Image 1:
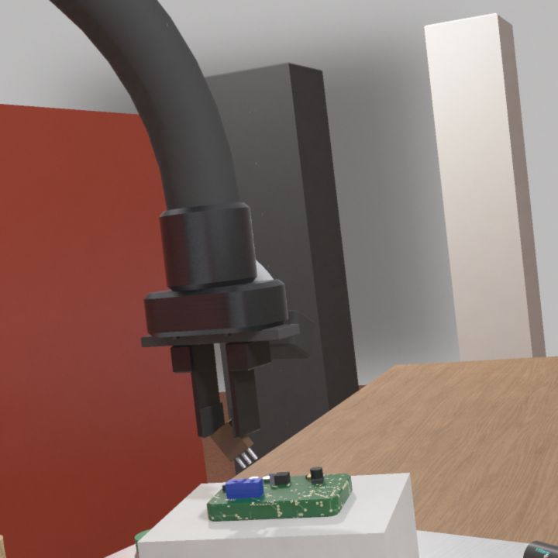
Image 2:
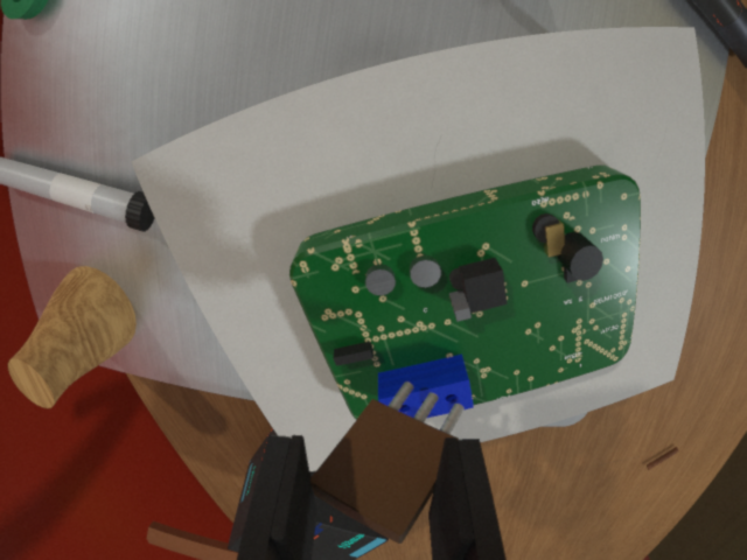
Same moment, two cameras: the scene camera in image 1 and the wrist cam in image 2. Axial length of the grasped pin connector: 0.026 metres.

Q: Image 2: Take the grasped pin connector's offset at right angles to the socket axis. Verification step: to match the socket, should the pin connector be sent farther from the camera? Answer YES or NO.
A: YES
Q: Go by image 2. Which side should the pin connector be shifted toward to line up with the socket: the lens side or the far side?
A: the far side
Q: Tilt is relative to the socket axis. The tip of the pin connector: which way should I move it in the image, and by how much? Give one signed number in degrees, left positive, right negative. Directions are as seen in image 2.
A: 33°
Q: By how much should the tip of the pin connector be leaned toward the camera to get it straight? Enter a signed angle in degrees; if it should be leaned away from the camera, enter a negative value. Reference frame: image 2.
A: -4°
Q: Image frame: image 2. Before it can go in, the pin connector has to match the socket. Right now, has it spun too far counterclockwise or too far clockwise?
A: clockwise
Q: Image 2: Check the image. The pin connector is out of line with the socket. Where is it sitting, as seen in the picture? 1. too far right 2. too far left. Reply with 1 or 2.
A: 1
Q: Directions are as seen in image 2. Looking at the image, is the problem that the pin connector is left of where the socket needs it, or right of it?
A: It's right of it.
